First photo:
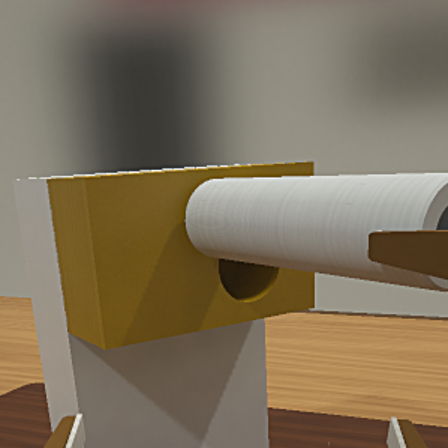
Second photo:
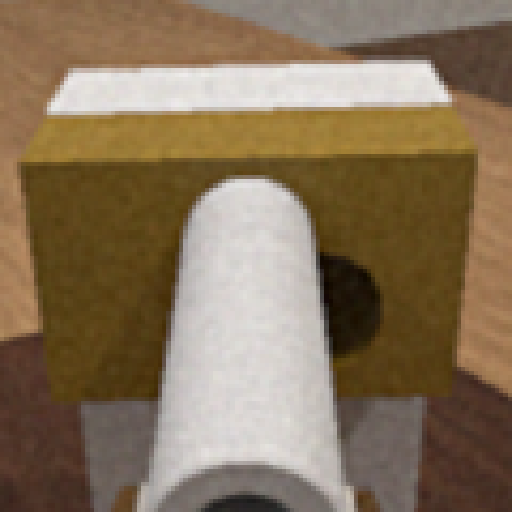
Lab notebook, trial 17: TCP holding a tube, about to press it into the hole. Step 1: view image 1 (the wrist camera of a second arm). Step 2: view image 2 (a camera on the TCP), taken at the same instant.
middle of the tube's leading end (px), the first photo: x=218, y=218
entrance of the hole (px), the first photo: x=250, y=264
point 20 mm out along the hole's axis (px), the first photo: x=287, y=270
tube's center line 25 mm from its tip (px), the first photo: x=266, y=221
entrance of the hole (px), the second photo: x=318, y=313
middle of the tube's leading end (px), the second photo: x=248, y=242
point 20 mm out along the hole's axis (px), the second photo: x=324, y=362
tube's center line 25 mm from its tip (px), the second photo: x=247, y=299
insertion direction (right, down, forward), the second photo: [0.03, -0.58, 0.82]
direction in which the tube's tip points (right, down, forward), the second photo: [0.03, -0.58, 0.82]
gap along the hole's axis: 2.8 mm
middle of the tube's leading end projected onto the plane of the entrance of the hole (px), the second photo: x=248, y=236
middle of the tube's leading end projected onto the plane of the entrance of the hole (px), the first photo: x=213, y=218
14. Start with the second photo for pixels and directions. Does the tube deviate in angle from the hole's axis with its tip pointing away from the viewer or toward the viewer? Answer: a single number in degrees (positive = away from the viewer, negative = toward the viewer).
0.0
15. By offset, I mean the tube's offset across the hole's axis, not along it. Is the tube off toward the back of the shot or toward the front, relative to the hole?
Toward the front
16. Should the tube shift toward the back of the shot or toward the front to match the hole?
Toward the back
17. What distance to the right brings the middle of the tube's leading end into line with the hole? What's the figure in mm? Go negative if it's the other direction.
12.0
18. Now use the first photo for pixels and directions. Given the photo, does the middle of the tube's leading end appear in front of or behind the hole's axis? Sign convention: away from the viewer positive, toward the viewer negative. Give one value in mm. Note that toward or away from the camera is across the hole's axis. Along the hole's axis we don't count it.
-15.8
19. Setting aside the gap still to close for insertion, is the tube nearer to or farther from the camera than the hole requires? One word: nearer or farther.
nearer
